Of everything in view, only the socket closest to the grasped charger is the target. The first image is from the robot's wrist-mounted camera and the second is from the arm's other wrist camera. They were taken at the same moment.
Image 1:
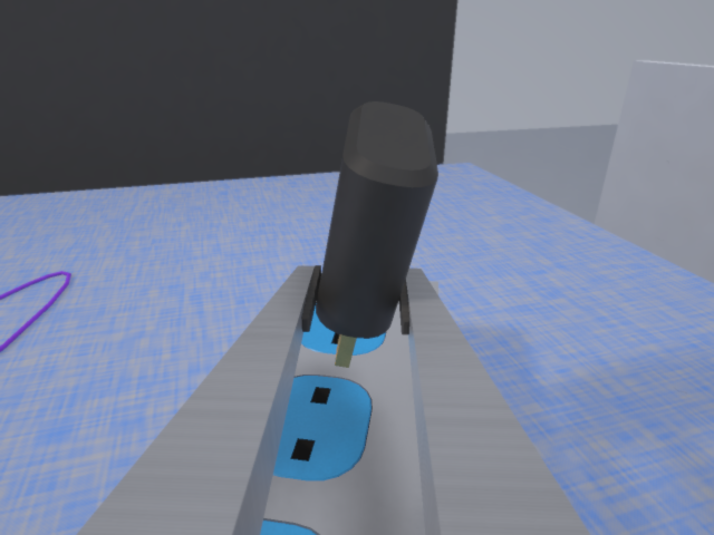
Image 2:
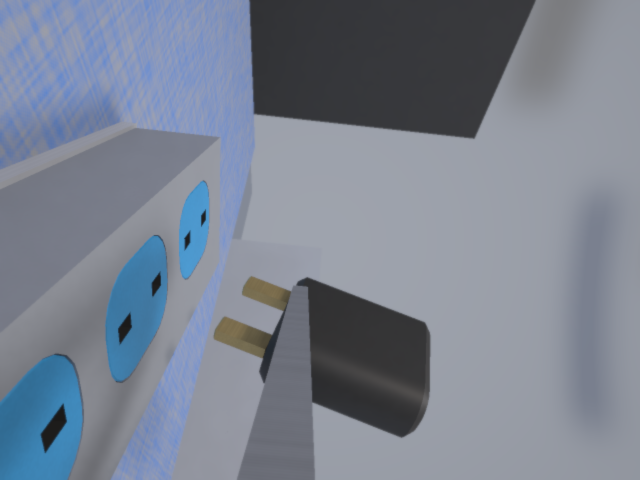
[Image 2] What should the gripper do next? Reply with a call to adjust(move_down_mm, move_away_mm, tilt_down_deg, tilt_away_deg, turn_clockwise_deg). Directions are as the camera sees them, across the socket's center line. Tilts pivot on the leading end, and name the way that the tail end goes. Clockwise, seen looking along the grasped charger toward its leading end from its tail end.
adjust(2.5, -16.2, -15, 1, 7)
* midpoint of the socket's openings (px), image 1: [312, 420]
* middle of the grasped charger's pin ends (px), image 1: [345, 331]
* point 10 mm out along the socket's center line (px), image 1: [311, 393]
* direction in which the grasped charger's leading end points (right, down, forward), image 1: [-0.18, 0.77, 0.61]
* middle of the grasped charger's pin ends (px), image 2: [232, 304]
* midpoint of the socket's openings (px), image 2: [142, 304]
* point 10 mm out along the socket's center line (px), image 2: [178, 307]
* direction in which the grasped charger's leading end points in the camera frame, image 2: [-0.93, -0.35, 0.04]
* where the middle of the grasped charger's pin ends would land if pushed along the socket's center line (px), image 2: [161, 297]
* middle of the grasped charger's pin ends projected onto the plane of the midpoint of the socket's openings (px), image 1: [345, 390]
